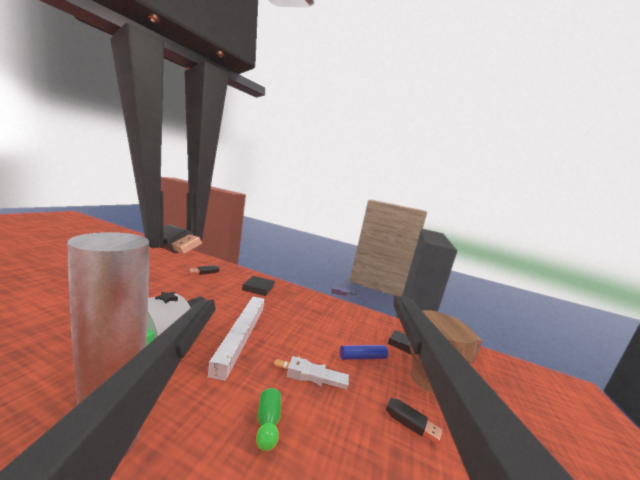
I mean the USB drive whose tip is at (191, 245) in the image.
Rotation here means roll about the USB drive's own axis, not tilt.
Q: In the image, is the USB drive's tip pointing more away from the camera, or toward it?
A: Toward
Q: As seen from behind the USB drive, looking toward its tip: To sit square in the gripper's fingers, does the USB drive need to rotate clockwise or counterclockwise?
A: Counterclockwise
